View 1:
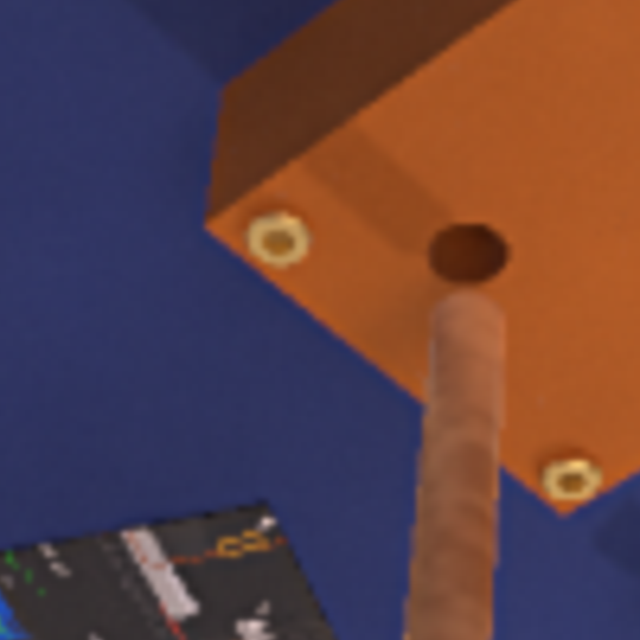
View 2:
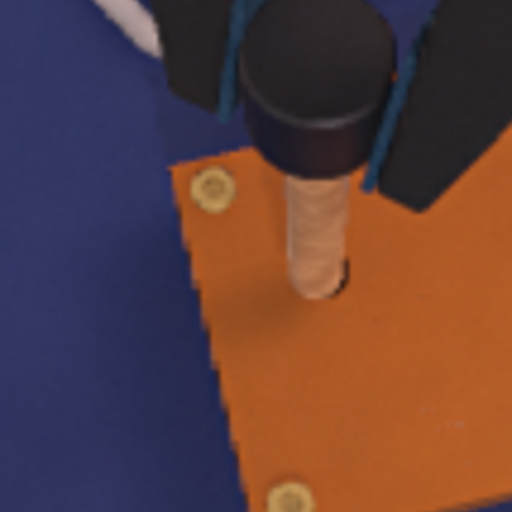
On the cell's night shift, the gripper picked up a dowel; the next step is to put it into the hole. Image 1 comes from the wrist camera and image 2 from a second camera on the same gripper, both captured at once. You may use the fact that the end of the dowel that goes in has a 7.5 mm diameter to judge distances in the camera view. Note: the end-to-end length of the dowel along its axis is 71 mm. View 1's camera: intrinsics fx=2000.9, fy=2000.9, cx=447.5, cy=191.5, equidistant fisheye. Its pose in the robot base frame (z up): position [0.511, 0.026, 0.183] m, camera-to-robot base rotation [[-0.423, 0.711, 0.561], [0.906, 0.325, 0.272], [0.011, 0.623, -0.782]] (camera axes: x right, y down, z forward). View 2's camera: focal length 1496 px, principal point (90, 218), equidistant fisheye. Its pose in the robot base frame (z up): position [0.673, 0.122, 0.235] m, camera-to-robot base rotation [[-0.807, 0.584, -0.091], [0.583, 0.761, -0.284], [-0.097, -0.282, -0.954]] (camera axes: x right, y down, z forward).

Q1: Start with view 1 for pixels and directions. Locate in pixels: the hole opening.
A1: (467, 254)
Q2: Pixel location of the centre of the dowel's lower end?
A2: (468, 319)
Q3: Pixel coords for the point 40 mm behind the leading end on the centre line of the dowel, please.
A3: (449, 617)
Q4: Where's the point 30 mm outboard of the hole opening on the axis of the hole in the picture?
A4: (473, 464)
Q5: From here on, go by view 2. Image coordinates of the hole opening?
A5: (321, 270)
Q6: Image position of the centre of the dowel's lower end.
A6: (315, 273)
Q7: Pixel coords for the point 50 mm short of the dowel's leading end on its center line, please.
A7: (317, 137)
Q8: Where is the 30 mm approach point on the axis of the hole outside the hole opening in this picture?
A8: (333, 211)
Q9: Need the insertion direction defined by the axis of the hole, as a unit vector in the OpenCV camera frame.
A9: [0.10, 0.28, 0.95]
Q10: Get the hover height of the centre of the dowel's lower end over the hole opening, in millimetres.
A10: 7.3 mm
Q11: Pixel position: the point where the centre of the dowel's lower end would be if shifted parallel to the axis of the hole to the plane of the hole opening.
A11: (313, 285)
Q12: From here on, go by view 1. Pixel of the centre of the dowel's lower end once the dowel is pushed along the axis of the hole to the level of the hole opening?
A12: (467, 273)
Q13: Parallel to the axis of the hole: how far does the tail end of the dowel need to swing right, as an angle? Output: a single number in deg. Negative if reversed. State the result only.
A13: 3
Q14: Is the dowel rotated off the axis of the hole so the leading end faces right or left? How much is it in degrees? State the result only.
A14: right, 3 deg
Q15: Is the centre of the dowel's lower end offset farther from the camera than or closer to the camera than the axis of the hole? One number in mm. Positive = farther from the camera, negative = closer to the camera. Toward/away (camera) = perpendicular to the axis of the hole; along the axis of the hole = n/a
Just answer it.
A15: 2.6
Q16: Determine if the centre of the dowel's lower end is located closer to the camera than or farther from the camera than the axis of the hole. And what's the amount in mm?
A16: farther, 2.6 mm
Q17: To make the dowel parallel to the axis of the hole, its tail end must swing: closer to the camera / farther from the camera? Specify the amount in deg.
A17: farther, 2 deg
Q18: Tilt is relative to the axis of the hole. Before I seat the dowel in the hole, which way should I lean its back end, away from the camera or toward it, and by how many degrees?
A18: Away from the camera, by 2 degrees.
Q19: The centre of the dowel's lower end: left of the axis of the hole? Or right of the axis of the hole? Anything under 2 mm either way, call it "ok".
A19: ok
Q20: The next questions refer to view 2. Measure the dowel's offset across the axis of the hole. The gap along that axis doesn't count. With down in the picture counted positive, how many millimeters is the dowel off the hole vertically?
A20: 2.3 mm
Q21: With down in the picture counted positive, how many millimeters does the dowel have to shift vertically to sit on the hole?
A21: -2.3 mm
